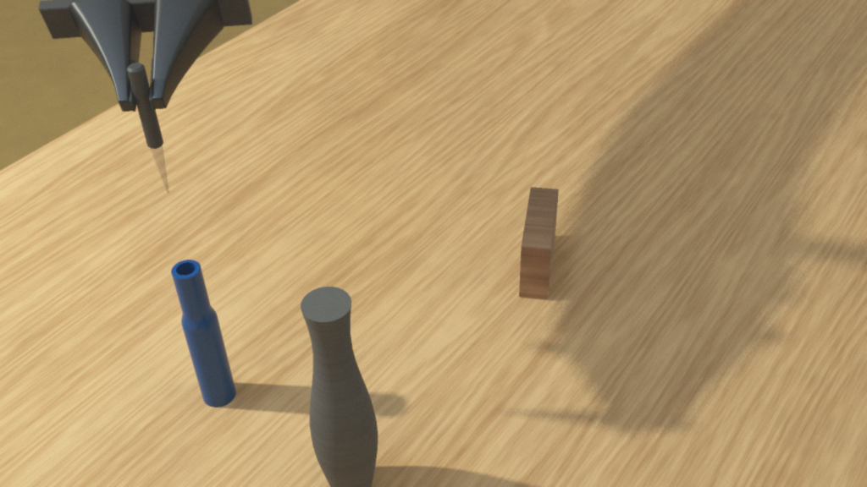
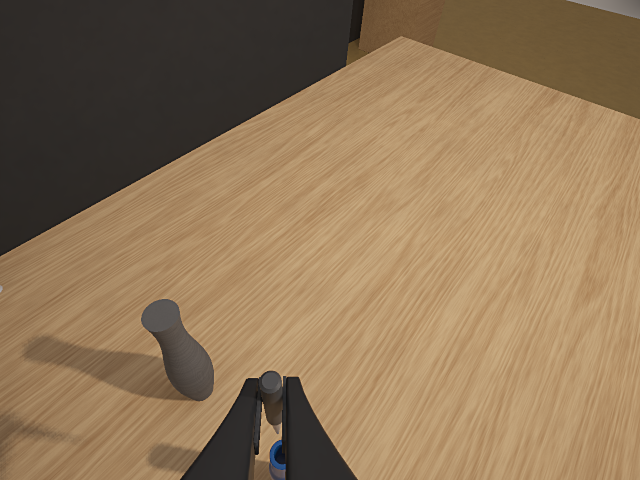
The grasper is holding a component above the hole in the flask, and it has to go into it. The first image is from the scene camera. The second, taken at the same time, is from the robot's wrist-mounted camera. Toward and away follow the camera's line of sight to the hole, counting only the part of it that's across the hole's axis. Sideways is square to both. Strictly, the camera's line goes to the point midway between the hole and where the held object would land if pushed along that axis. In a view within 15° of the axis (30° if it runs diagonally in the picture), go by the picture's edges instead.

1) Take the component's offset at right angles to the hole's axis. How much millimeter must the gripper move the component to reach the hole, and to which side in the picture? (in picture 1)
1.2 mm to the left
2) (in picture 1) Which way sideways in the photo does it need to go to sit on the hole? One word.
left
